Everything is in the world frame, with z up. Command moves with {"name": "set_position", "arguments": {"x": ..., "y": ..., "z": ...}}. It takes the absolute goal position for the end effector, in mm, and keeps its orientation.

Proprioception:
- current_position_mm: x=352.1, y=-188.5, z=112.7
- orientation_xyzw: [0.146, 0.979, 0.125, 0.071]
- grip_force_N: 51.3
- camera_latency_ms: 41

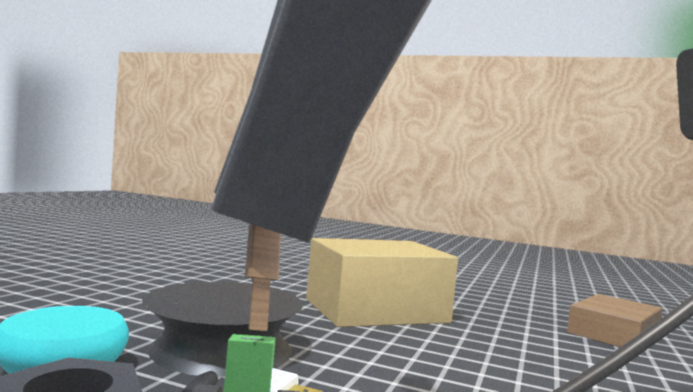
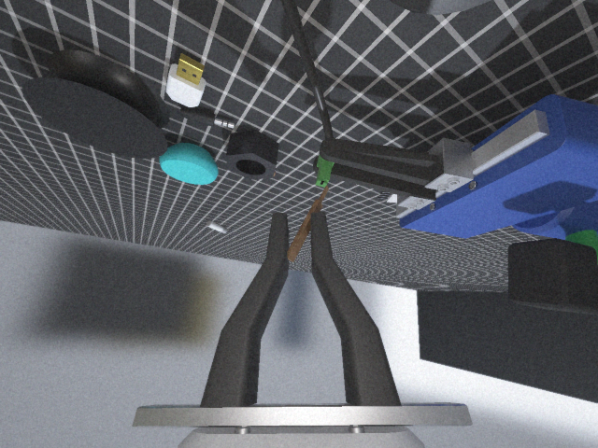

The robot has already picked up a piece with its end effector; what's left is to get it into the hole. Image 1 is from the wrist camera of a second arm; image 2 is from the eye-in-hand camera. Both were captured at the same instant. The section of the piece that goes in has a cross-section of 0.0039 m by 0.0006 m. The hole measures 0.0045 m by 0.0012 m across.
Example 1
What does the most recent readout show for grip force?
51.3 N
